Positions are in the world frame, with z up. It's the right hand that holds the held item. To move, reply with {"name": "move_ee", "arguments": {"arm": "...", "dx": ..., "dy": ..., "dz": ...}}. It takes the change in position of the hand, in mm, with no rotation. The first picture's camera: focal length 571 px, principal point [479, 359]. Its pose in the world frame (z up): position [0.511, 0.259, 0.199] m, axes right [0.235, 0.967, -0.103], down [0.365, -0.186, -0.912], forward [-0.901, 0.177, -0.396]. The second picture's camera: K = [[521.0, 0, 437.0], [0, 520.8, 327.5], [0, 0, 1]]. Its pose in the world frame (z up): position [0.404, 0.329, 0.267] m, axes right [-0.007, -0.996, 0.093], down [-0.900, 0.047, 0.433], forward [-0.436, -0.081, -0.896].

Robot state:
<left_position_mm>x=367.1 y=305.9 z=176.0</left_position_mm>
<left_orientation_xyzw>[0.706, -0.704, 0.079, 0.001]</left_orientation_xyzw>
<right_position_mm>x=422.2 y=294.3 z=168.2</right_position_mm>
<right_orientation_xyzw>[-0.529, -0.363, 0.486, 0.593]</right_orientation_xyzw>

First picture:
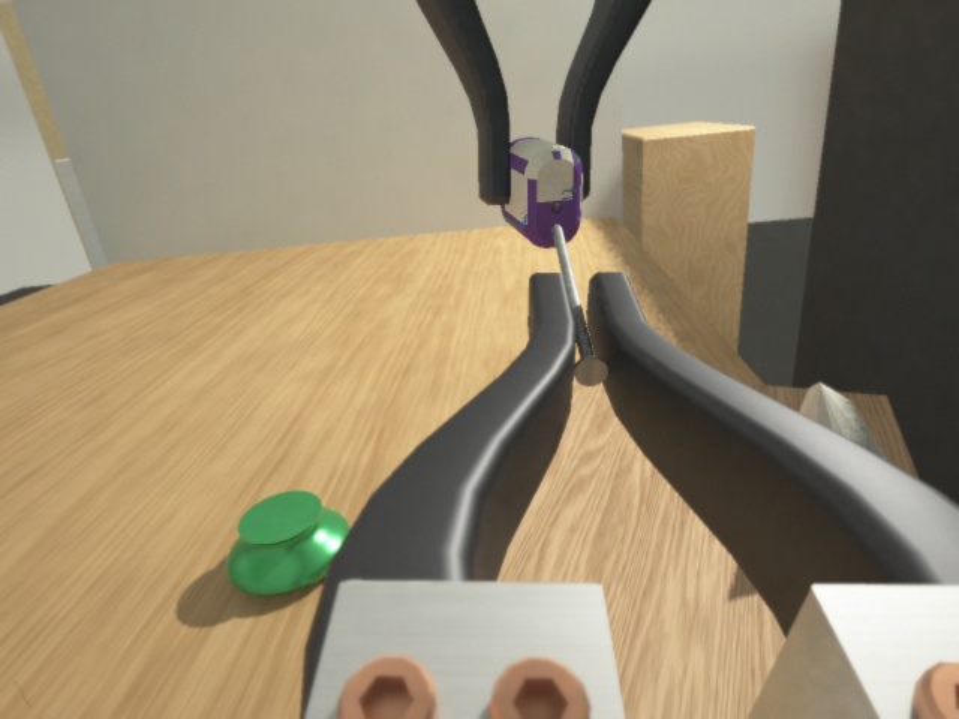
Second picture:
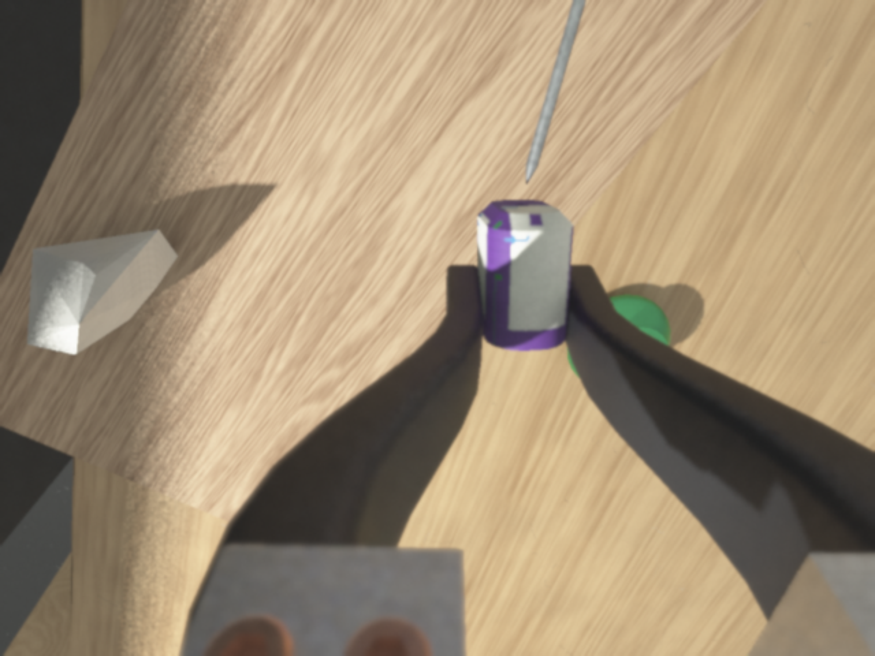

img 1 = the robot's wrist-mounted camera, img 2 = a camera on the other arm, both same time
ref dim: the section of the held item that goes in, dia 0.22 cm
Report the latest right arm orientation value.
[-0.529, -0.363, 0.486, 0.593]
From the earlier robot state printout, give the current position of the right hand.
x=422.2 y=294.3 z=168.2
